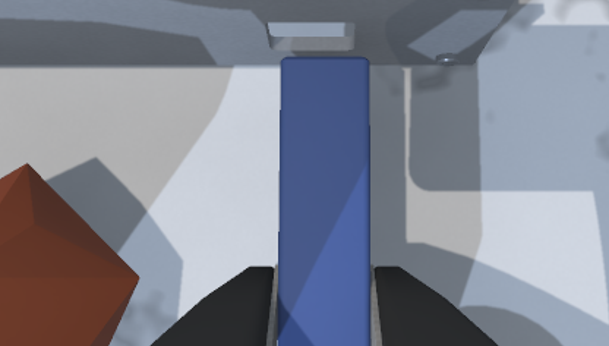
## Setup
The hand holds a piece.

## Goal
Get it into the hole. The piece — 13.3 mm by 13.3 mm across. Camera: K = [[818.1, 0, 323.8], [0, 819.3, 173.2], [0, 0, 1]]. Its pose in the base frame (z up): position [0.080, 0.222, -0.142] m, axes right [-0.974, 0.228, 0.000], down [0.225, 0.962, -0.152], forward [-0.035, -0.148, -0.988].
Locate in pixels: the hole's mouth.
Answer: (311, 37)

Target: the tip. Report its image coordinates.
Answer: (325, 68)

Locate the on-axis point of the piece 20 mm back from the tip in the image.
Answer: (324, 195)

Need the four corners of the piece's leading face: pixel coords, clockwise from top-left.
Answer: (284, 56), (365, 56), (362, 78), (287, 78)

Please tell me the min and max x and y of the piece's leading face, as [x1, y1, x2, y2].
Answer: [284, 56, 365, 78]

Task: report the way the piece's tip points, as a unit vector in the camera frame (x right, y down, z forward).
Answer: [0.00, -0.99, 0.15]

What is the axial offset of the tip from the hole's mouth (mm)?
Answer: 4.5

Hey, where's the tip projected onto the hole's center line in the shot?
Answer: (311, 65)

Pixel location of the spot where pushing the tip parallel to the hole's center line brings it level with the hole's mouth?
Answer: (325, 40)

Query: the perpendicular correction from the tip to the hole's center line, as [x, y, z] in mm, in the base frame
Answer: [2.1, -0.5, 1.5]

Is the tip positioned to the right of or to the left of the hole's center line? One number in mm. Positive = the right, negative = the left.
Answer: 2.1

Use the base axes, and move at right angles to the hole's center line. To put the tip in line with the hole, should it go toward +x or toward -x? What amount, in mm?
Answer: 2.1 mm +x

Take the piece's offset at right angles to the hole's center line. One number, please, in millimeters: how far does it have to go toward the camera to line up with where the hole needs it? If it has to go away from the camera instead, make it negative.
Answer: +1.5 mm

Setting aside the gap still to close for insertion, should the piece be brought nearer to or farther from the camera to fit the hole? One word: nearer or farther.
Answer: nearer

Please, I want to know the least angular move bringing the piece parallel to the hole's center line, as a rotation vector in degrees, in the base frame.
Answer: [0, 0, 0]

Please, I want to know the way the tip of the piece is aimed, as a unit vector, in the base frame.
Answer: [-0.23, -0.97, 0.00]
